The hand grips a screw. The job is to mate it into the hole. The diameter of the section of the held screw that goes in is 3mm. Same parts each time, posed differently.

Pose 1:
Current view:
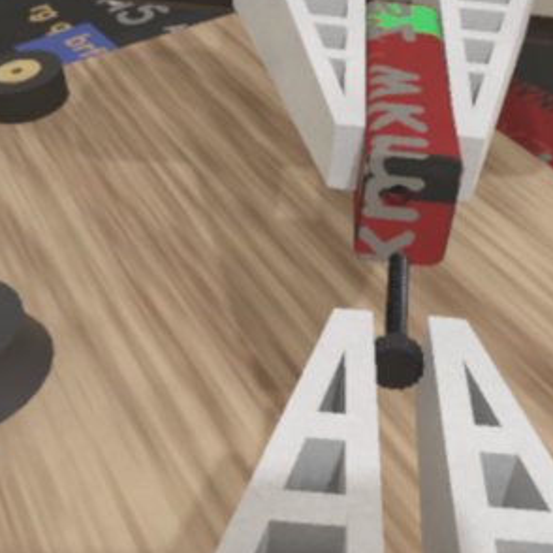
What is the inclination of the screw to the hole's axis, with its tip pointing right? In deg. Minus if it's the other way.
3.8
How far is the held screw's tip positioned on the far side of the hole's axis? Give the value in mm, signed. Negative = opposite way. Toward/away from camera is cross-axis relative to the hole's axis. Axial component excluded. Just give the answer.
2.5
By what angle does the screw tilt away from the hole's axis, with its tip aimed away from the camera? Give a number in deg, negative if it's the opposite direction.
1.8
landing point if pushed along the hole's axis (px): (395,208)

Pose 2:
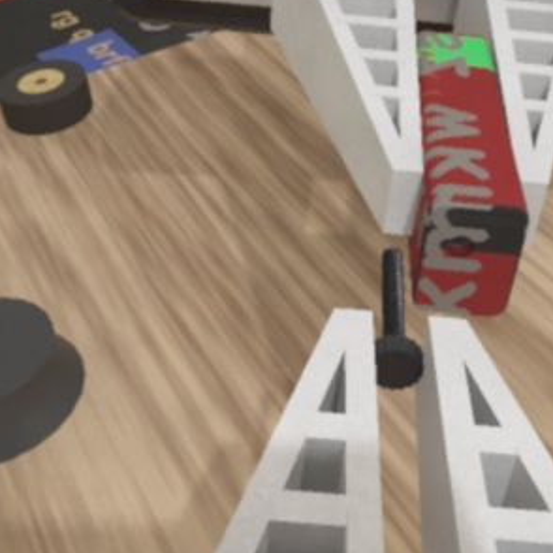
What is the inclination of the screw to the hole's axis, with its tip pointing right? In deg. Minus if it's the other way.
0.9
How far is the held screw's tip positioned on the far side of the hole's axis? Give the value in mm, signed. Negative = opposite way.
-2.5
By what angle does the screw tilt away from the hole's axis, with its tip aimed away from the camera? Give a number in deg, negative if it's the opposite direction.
-0.4
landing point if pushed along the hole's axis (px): (391,238)

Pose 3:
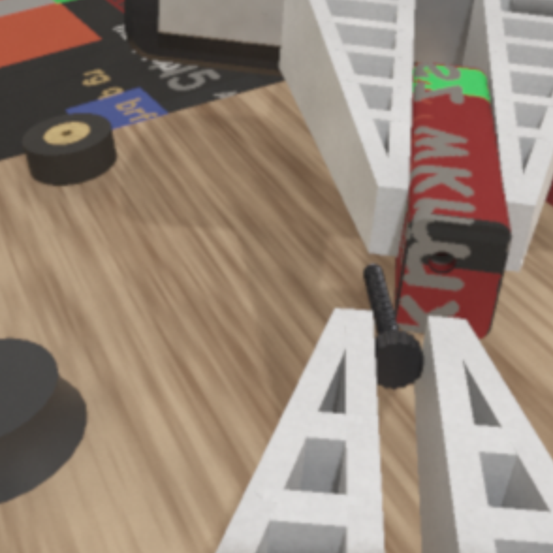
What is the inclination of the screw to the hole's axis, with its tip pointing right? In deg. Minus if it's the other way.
-10.1
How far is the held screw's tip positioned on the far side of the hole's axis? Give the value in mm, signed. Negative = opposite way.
0.9
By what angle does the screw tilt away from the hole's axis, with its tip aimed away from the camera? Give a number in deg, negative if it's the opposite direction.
3.8
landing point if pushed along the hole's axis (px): (372,266)

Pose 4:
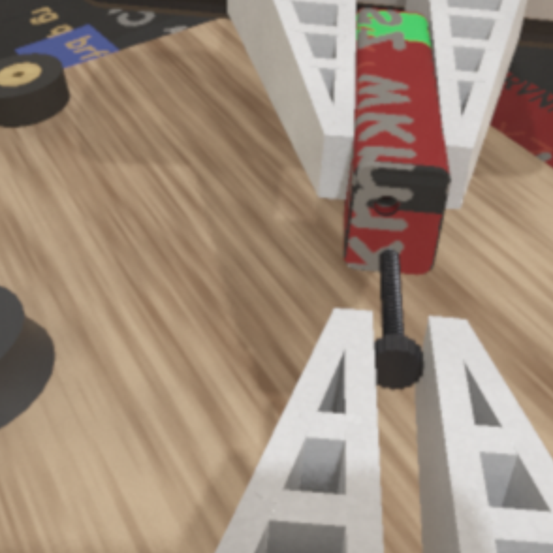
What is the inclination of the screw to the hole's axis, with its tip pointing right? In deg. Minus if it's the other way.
0.0
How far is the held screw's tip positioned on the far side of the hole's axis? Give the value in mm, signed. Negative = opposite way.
0.0
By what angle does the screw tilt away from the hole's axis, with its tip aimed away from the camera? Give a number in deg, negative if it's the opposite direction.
0.0
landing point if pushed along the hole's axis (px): (386,205)

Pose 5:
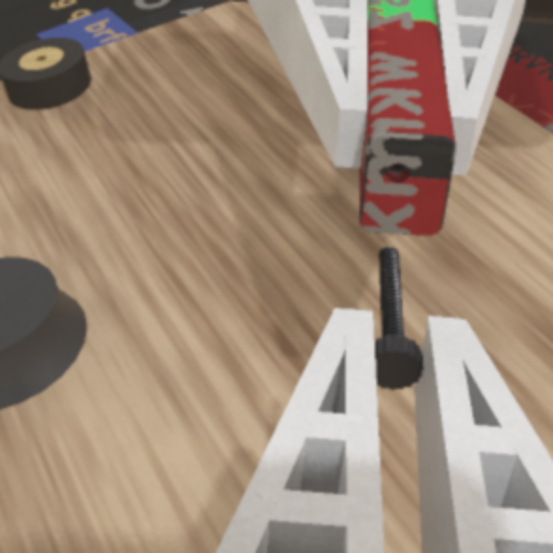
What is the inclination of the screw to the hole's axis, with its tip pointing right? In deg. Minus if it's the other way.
-0.2
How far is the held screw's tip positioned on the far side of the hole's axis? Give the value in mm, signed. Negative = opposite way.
-4.9
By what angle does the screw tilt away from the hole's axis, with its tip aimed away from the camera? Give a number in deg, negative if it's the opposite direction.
-0.1
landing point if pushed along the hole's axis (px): (384,149)

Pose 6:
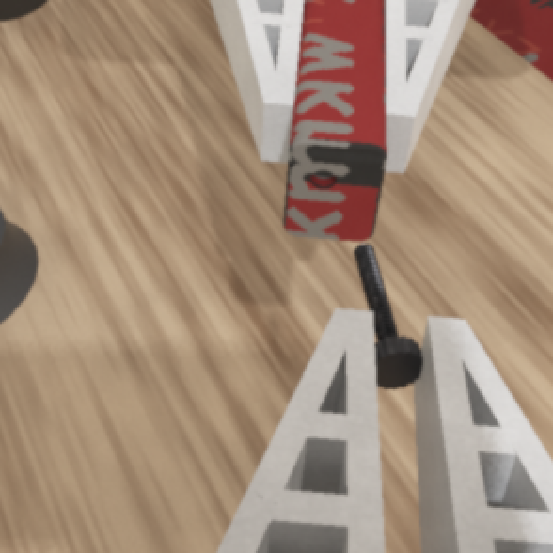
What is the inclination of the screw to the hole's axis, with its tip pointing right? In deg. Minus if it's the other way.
-11.2
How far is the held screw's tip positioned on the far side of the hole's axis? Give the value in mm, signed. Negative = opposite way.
0.5
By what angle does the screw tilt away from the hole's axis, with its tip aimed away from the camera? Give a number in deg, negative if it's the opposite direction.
4.9
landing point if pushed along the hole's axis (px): (364,183)

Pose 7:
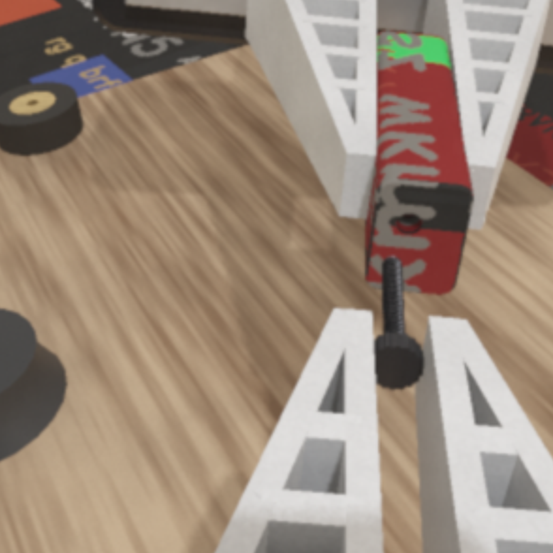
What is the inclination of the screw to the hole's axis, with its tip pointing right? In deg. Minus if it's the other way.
0.4
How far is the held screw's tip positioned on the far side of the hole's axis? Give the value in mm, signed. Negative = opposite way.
-0.6
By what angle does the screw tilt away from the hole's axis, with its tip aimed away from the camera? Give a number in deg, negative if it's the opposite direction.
2.6
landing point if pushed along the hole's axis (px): (390,221)

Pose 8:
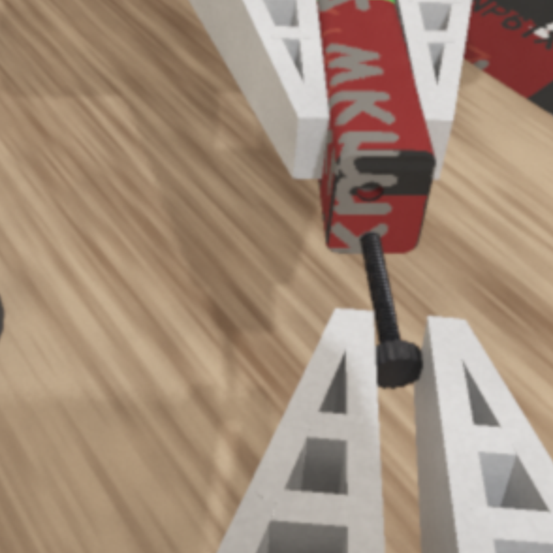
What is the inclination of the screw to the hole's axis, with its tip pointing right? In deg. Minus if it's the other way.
-1.2
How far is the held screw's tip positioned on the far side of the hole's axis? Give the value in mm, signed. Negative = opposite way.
0.1
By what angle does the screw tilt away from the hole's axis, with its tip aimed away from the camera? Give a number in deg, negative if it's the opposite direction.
-5.1
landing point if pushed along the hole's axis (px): (362,193)
